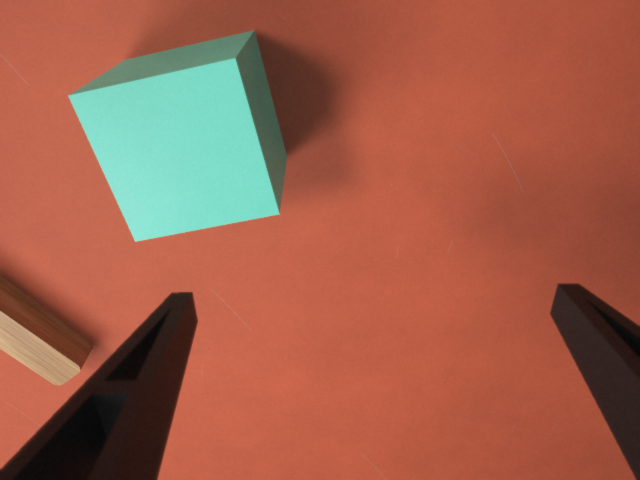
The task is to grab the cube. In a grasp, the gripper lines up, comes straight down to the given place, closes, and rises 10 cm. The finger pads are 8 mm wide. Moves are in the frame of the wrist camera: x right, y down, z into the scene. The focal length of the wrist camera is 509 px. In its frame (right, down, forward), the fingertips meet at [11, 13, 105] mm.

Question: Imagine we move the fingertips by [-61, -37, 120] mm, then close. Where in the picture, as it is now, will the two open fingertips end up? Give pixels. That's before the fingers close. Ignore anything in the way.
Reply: [124, 188] and [291, 184]

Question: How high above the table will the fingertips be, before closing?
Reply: 38 mm

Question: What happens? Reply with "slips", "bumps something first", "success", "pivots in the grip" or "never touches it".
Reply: success

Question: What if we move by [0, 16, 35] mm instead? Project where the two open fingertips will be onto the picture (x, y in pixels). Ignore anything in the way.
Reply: [226, 347] and [494, 341]

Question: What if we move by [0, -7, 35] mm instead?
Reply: [226, 264] and [495, 258]
